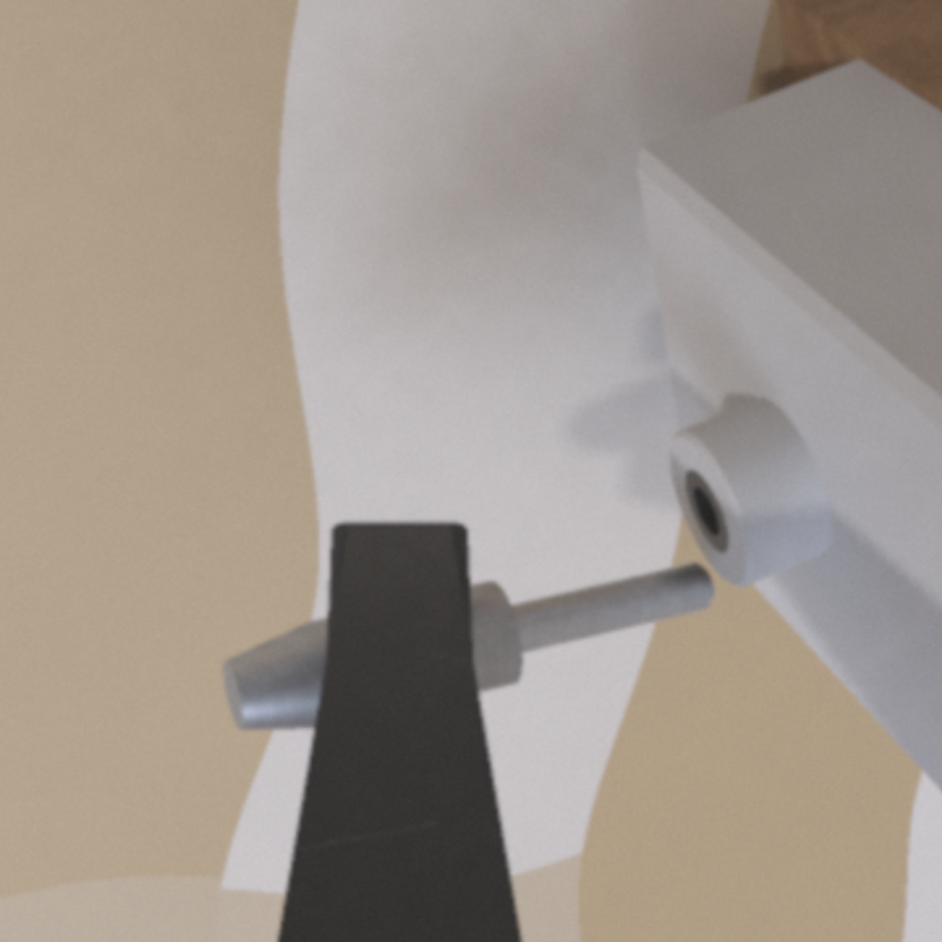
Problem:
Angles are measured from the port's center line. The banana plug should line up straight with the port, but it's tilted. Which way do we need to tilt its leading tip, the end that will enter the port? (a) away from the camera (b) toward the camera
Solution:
b
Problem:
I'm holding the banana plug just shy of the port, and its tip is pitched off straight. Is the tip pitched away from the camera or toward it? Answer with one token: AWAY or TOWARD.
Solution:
AWAY
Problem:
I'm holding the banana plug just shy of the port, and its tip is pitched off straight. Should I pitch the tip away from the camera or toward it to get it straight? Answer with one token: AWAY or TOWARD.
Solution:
TOWARD
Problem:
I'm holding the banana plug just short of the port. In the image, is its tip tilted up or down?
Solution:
Down
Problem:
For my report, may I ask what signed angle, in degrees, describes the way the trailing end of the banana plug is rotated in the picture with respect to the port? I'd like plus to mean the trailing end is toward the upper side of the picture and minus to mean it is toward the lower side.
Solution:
+10°
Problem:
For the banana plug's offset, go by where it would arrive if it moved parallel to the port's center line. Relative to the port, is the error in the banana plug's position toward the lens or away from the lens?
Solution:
Away from the lens
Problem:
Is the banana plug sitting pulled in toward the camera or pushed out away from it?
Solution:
Pushed out away from the camera, 3 mm.
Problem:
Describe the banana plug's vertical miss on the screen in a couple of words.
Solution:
Too far down
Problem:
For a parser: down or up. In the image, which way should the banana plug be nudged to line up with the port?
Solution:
up
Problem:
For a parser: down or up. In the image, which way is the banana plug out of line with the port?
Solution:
down
